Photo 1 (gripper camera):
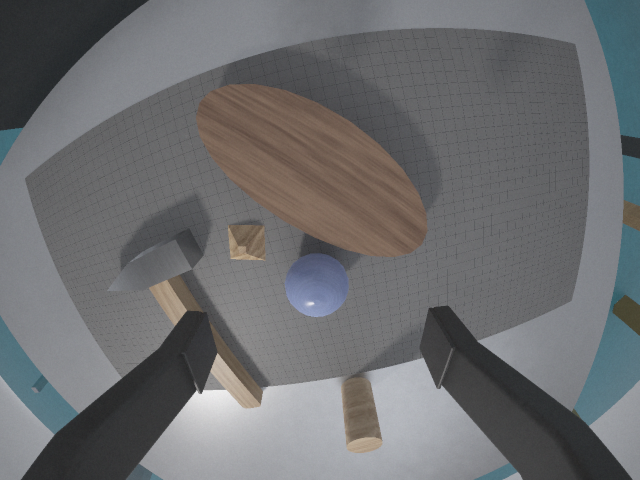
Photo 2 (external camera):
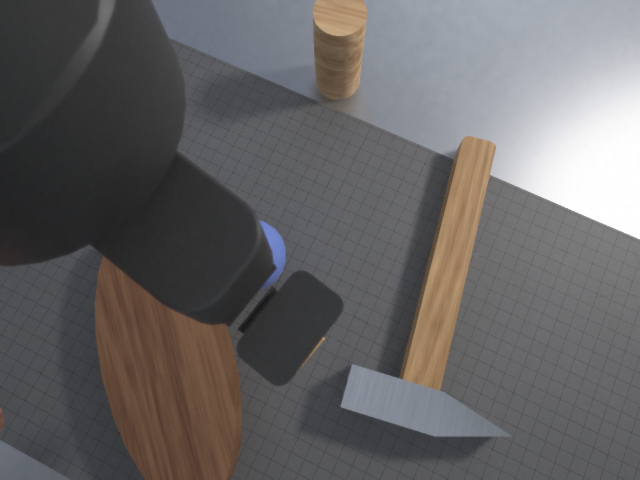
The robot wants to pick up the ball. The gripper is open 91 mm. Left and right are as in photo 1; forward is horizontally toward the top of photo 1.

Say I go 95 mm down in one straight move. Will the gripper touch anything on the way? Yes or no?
Yes
